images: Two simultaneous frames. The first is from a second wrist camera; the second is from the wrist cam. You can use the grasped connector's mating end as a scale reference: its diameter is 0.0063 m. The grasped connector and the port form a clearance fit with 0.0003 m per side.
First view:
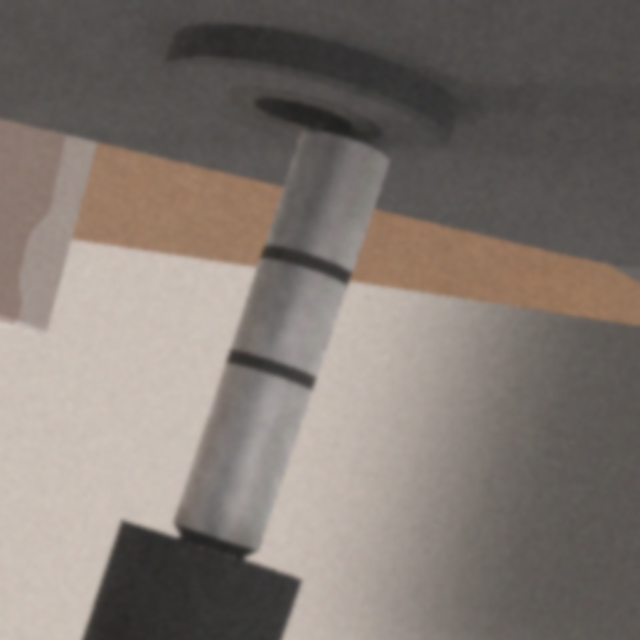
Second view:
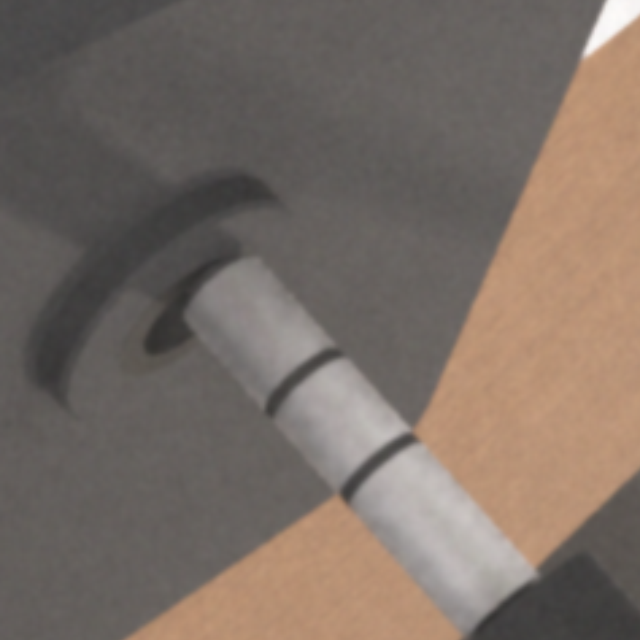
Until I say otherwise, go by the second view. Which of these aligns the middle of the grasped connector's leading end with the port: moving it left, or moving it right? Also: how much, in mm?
3.1 mm left

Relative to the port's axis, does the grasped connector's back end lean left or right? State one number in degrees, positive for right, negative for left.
-2

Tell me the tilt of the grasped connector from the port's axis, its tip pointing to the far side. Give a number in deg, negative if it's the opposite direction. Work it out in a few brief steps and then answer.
If it were straight, the grasped connector would be seen about 68° from end-on
It's seen about 71° from end-on
Its back end leans 71 - 68 = 3° to the far side, so its tip points to the near side
Answer: -3

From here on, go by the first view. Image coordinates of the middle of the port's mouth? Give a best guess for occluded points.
(303, 114)

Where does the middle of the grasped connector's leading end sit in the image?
(349, 134)

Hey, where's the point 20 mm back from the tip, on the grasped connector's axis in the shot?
(257, 412)

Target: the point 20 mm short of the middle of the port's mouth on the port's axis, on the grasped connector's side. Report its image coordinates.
(225, 399)

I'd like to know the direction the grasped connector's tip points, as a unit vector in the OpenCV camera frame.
[0.31, -0.95, -0.06]

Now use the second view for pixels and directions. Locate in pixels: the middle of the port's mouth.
(184, 317)

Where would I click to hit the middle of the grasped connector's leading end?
(213, 280)

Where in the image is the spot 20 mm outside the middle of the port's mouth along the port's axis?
(384, 530)

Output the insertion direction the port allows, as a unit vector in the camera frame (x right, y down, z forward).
[-0.68, -0.72, 0.13]

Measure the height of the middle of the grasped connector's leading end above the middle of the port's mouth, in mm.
0.3

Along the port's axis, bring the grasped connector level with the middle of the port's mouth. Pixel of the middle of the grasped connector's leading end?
(210, 277)

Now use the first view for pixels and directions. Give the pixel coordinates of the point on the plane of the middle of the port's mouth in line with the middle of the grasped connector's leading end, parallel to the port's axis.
(350, 130)

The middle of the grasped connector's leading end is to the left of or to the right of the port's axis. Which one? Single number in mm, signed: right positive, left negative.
+3.4
